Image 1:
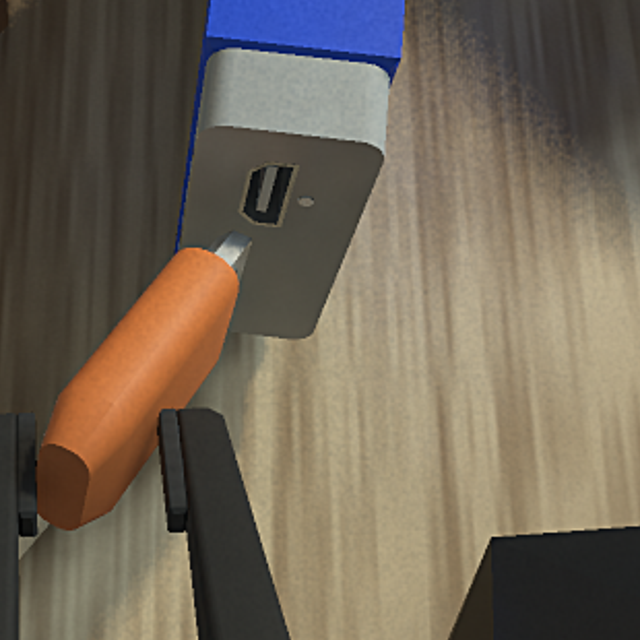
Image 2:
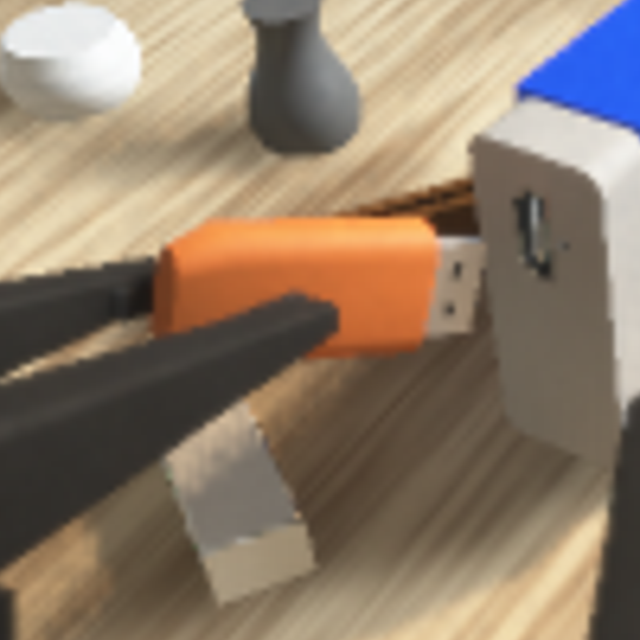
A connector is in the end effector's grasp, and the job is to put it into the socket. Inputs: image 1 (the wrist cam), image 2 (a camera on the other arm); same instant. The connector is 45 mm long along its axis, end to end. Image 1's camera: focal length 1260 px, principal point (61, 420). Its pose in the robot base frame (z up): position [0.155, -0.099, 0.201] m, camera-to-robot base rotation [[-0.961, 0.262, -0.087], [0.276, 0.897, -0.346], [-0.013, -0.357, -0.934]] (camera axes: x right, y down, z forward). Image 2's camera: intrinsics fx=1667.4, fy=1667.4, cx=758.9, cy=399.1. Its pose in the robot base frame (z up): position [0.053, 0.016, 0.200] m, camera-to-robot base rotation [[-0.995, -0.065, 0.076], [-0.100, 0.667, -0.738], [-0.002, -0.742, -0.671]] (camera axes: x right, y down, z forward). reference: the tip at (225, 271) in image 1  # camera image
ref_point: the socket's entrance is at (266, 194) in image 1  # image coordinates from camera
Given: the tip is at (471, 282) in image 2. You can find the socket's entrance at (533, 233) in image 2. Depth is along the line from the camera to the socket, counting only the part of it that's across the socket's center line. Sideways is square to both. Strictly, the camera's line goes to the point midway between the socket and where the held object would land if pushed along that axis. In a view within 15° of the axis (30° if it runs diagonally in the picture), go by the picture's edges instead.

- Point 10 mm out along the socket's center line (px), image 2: (491, 270)
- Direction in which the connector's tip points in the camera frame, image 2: [0.74, -0.09, 0.67]
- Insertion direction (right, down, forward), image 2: [0.50, -0.58, 0.64]
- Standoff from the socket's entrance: 10.3 mm
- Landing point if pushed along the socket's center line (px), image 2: (513, 244)
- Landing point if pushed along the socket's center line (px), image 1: (233, 204)
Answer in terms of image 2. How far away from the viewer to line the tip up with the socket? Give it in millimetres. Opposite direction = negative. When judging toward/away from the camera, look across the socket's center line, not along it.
-5.2
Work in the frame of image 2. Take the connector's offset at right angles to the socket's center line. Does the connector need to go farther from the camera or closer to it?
Closer to the camera, by 5.2 mm.
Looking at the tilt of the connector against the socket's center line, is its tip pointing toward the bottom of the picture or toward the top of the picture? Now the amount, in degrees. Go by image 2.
Down, 31°
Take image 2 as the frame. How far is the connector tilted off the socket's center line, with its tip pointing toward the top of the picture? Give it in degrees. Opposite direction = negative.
-31
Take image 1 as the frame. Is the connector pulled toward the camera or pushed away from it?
pushed
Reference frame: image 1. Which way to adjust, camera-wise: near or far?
Near.
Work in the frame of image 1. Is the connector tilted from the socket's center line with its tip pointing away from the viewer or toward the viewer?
Away
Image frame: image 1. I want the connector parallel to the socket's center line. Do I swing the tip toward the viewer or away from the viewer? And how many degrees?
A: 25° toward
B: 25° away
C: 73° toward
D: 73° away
A
